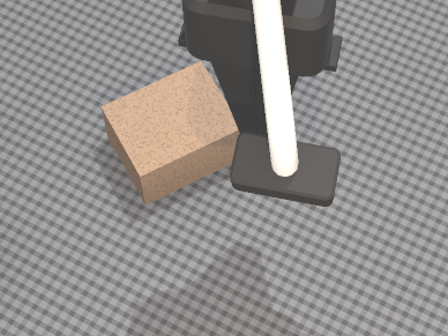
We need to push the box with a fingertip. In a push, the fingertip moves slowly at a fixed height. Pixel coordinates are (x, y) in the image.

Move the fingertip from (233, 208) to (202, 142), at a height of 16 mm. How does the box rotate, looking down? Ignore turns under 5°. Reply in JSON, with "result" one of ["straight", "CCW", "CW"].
{"result": "CCW"}
